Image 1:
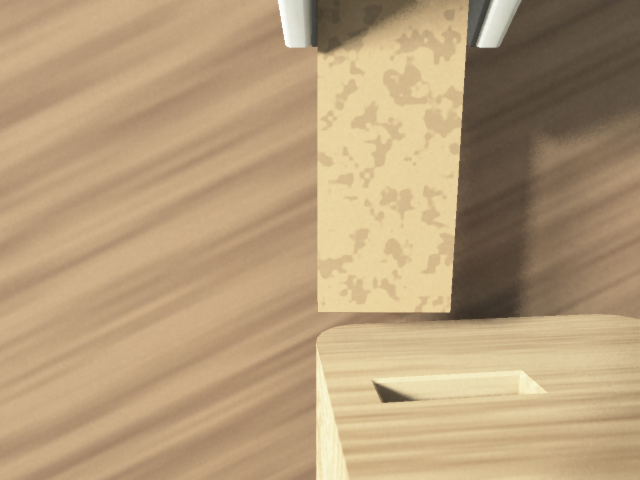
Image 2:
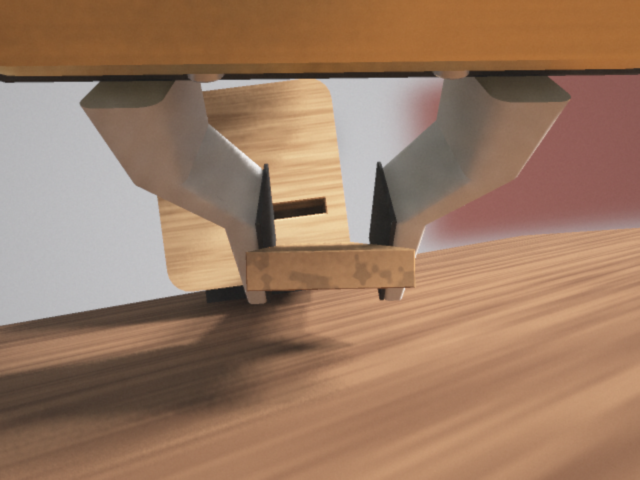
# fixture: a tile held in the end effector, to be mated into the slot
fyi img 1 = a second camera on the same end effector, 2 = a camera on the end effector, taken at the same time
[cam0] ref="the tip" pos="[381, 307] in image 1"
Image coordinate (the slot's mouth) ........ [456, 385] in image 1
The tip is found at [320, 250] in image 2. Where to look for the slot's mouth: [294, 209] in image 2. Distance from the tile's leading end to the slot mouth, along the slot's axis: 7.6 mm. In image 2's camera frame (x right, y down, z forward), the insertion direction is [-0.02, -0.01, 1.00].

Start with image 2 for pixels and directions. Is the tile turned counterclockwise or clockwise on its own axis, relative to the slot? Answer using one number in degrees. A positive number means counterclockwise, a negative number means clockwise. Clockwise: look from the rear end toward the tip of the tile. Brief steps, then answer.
Across its tip, its midline runs from [288, 250] to [352, 249]
Matched to the slot, that would run from [288, 254] to [351, 245]
So it's rolled about 6° clockwise
Answer: -6

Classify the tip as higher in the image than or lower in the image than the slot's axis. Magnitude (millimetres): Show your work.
Tip at [320, 250], slot at [294, 209]
Gap along the axis ≈ 7.6 mm
Pushed straight in, it lands at [319, 249]
Its miss has a component of 39.9 px toward the bottom of the picture
Scale that way ≈ 2.36 px/mm
Offset = 39.9 / 2.36 = 16.9 mm
Answer: 16.9 mm lower

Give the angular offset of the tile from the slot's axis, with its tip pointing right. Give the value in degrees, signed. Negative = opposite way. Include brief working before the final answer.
Tip at [320, 250]
50 mm back along its center line: [323, 255]
If it were straight, that would be at [323, 255]
The difference has a component of 0.1 px left
At about 3.59 px/mm, that's 0.1 / 3.59 = 0.0 mm
Its rear end leans asin(0.0 / 50) = 0° that way
Answer: 0

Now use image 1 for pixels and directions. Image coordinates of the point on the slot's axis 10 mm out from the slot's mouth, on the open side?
[460, 329]

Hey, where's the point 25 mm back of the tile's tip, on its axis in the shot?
[385, 183]

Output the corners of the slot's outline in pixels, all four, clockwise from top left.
[374, 380], [520, 372], [542, 391], [384, 400]

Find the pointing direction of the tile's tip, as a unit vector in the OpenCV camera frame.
[0.00, 0.98, 0.20]

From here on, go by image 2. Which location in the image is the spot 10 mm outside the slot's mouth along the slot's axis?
[293, 207]

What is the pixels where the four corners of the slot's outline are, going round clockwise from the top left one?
[262, 205], [324, 197], [326, 213], [264, 221]

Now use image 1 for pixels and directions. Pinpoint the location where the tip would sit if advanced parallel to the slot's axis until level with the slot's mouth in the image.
[380, 342]

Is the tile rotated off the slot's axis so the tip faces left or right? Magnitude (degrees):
0°

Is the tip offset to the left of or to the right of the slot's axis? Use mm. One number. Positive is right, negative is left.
-14.0

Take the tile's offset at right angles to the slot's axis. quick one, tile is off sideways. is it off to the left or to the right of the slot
to the left
